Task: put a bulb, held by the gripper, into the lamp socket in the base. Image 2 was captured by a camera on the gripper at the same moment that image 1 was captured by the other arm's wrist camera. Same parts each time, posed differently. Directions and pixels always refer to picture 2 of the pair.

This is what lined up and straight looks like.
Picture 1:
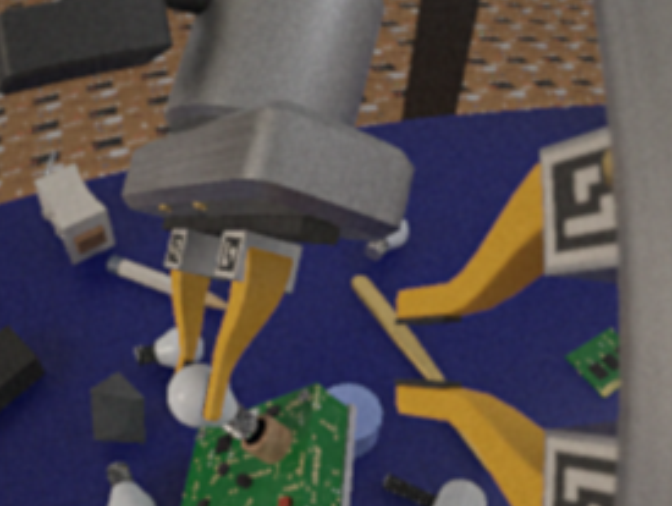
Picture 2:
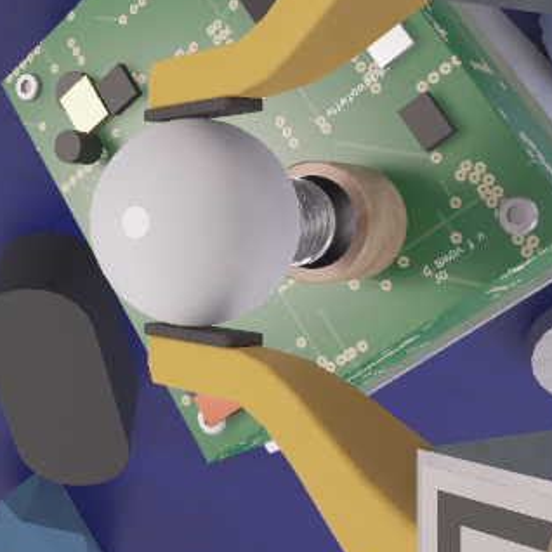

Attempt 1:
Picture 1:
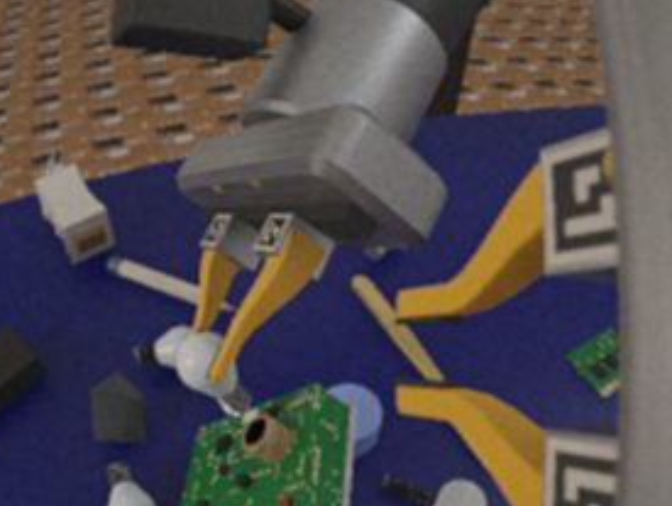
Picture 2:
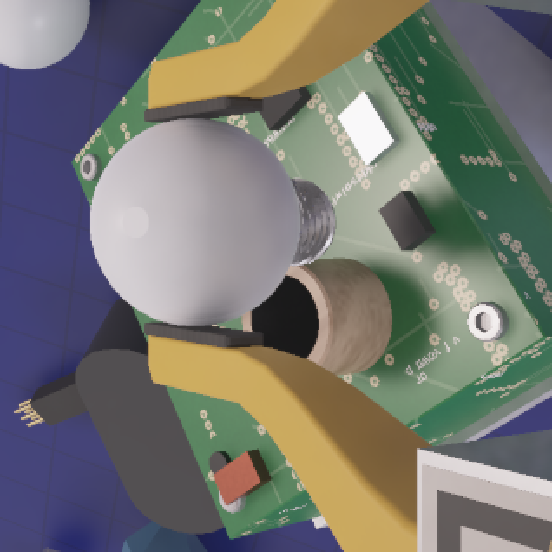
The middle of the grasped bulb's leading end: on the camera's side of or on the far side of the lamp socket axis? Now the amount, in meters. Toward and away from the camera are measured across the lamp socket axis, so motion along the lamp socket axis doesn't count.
0.0070 m to the camera's side
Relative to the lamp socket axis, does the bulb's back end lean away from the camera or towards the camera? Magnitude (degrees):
16 degrees towards
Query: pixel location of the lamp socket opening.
x=283, y=320
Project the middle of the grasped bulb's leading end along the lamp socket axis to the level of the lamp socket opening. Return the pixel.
x=316, y=222
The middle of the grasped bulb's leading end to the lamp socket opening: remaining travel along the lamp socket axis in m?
0.0040 m
